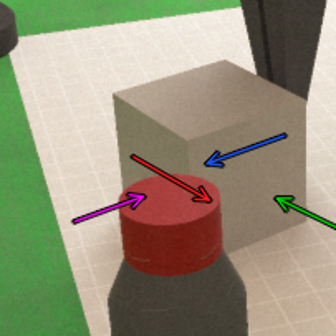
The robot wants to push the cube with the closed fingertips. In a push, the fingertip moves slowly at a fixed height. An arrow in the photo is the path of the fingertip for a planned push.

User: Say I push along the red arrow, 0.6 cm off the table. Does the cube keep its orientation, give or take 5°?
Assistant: Yes
